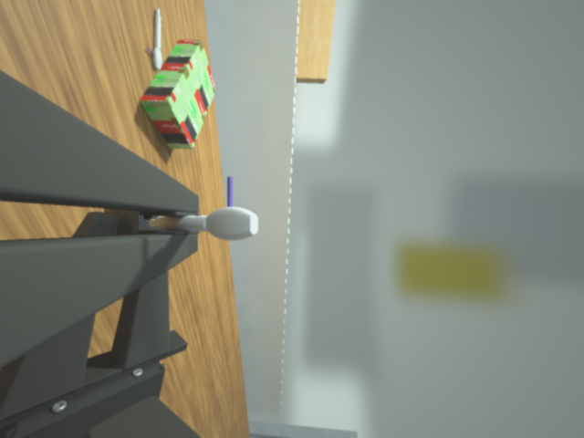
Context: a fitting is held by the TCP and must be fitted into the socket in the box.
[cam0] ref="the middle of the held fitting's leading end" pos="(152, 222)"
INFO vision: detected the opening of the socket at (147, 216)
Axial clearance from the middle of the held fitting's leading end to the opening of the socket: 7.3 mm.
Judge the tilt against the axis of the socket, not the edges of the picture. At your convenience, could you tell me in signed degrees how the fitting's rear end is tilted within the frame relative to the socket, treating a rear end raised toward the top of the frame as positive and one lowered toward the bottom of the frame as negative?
+2°
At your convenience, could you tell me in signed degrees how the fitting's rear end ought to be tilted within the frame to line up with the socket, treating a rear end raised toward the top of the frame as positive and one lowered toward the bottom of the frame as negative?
-2°
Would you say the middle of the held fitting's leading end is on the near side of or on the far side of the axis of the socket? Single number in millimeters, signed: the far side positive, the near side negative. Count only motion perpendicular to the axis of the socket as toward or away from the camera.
-1
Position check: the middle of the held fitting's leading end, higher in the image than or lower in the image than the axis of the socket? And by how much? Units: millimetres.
lower, 3 mm
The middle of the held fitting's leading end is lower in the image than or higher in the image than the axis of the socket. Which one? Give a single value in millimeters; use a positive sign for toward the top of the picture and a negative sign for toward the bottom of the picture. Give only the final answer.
-3
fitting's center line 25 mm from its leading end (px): (182, 223)
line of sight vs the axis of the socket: 22°
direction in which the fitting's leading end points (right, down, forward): [-0.83, -0.01, 0.55]
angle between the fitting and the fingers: 69°
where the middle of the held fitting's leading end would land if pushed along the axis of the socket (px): (146, 222)
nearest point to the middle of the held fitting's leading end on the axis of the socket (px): (154, 216)
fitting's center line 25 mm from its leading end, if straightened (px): (181, 224)
